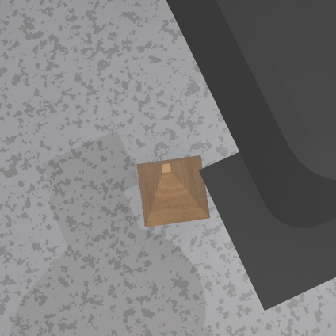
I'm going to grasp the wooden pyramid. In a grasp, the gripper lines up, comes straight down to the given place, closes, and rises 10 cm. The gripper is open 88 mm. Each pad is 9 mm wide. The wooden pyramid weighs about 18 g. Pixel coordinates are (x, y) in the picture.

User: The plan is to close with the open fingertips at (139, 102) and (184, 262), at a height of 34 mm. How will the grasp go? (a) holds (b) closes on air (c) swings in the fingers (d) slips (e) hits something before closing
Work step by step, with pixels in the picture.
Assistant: Way in: clear.
The fingers overlap it by 24 mm from their tips.
Width at the pads: 18 mm
Once gripped, the pads press on it about 15° from head-on.
Weight: about 18 g
Center of mass: (171, 185), 4 mm horizontally from the middle of where it's gripped
The pads can hold that.
Answer: a
